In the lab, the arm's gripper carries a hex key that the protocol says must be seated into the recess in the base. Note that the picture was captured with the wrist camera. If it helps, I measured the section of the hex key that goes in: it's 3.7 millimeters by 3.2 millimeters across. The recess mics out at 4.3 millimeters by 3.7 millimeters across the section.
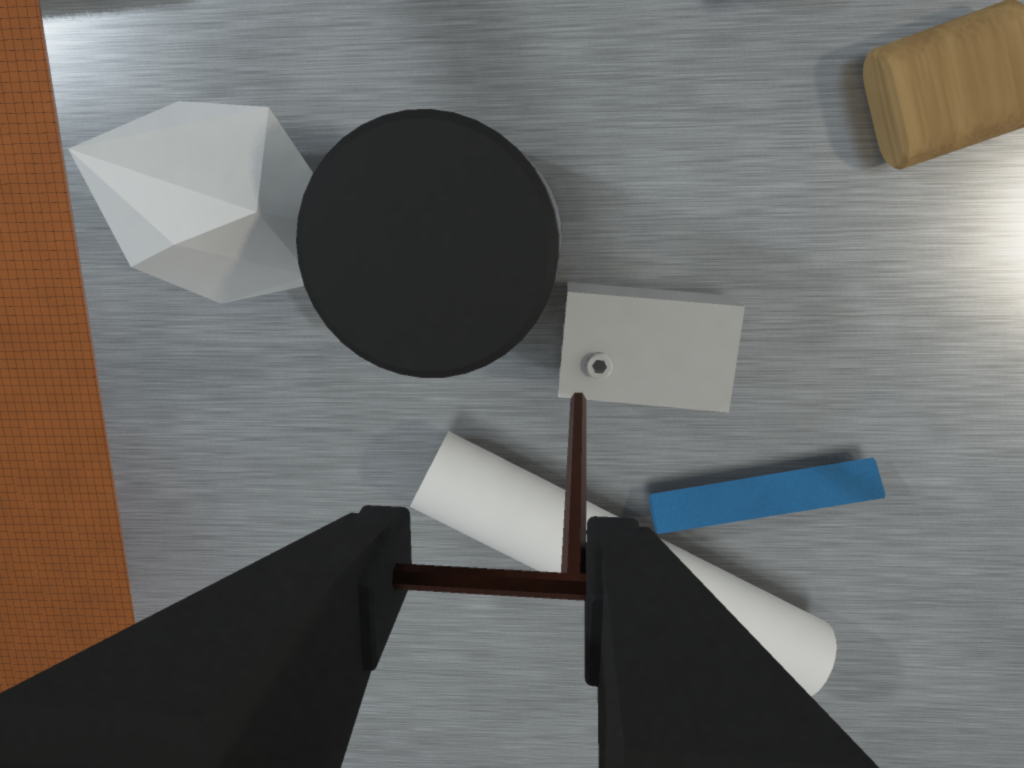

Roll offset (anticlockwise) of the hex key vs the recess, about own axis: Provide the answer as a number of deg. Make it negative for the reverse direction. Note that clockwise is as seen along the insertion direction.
4

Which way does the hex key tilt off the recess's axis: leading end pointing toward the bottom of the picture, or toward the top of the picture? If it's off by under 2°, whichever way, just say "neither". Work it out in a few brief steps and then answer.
Leading end at [578, 398]
50 mm back along its center line: [575, 505]
If it were straight, that would be at [582, 475]
The difference has a component of 30.5 px toward the bottom of the picture
At about 5.55 px/mm, that's 30.5 / 5.55 = 5.5 mm
Its tail end leans asin(5.5 / 50) = 6° that way, so its leading end points toward the top of the picture
=> Up

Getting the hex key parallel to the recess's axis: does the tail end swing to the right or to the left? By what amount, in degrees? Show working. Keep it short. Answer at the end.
Leading end at [578, 398]
50 mm back along its center line: [575, 505]
If it were straight, that would be at [582, 475]
The difference has a component of 6.3 px to the left
At about 5.95 px/mm, that's 6.3 / 5.95 = 1.1 mm
Its tail end leans asin(1.1 / 50) = 1° that way, so its leading end points to the right
=> Right, 1°

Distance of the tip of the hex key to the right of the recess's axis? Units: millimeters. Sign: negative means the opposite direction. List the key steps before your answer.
Leading end at [578, 398], recess at [599, 366]
Gap along the axis ≈ 33.7 mm
Pushed straight in, it lands at [576, 367]
Its miss has a component of 22.6 px to the left
Scale that way ≈ 3.63 px/mm
Offset = 22.6 / 3.63 = 6.2 mm
=> -6.2
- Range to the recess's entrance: 20.6 cm
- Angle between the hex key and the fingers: 4°
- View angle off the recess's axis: 13°
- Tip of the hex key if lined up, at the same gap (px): [605, 398]
